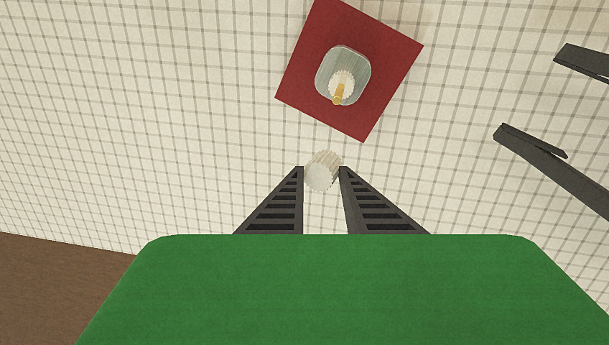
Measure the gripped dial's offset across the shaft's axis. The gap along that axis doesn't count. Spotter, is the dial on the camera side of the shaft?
No
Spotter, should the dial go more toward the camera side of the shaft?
Yes
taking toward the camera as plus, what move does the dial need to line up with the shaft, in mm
+31.5 mm
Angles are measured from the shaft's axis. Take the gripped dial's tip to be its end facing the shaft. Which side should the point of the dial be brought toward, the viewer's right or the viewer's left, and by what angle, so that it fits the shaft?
The viewer's left, 12.3°
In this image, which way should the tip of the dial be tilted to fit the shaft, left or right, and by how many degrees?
Left, 12.3 degrees
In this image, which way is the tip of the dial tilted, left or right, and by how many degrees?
Right, 12.3 degrees
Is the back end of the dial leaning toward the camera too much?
No
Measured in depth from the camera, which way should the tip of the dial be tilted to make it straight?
Away from the camera
